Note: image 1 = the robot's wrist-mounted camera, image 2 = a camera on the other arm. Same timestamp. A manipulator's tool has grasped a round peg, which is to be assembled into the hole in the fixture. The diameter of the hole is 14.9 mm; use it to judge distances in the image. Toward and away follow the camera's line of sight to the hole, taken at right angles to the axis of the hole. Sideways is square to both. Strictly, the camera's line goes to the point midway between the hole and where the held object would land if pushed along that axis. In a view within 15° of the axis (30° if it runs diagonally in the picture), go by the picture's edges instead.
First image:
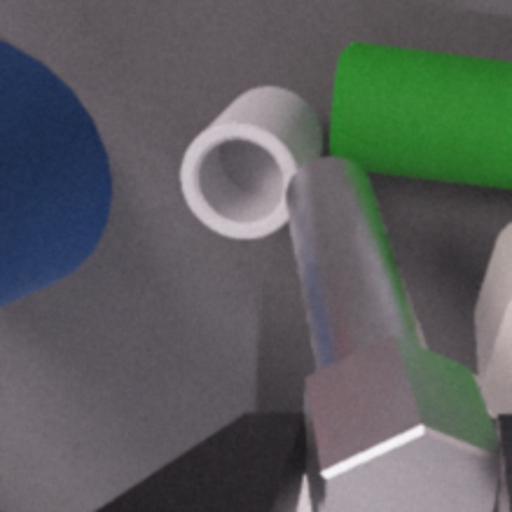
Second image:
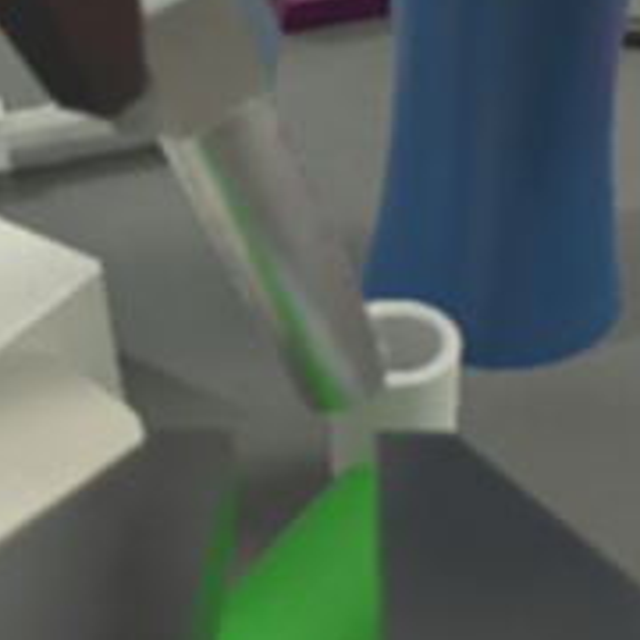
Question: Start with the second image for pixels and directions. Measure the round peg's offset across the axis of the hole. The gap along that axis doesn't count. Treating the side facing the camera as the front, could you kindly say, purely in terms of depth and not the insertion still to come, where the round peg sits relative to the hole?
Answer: In front of it
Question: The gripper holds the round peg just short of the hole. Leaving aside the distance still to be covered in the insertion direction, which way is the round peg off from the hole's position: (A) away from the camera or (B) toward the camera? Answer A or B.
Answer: B
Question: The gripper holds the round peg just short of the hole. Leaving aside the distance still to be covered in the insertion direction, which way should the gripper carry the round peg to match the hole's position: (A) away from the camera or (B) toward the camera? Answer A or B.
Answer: A
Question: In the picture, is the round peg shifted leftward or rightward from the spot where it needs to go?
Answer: It's shifted leftward.
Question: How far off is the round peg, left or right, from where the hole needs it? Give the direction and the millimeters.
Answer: 7.9 mm left
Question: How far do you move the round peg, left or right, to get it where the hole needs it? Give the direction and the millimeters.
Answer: 7.9 mm right
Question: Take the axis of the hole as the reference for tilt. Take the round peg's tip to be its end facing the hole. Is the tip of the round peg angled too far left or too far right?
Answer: Too far right
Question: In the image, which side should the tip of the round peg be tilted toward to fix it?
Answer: Left
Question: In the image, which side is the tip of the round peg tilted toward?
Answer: Right
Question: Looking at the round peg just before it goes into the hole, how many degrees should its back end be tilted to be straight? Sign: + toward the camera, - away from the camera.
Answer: -6.2°
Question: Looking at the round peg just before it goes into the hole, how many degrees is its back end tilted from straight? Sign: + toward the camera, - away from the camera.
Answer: +6.2°
